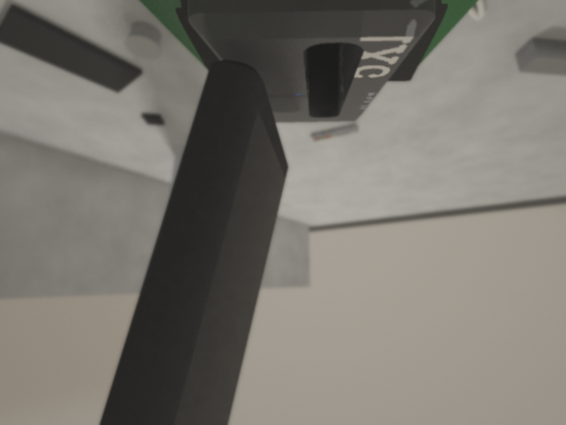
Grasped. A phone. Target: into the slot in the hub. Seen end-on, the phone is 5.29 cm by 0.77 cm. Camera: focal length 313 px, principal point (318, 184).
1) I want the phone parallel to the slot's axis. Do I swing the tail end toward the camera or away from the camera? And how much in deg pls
away, 13 degrees
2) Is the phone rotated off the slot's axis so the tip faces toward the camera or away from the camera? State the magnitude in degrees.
away, 13 degrees
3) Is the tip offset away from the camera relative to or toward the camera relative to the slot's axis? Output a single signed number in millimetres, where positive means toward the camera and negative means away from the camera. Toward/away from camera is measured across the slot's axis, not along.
1.0
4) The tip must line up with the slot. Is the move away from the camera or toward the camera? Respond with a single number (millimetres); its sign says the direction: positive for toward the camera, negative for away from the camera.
-1.0
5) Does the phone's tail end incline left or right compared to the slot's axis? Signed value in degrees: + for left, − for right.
14
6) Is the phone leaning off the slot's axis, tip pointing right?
yes
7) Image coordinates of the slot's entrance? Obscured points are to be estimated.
(327, 94)
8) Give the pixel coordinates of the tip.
(264, 130)
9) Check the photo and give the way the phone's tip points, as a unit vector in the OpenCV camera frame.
[0.20, -0.96, 0.20]
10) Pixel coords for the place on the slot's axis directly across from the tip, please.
(327, 130)
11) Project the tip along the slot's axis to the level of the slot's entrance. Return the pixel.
(263, 93)
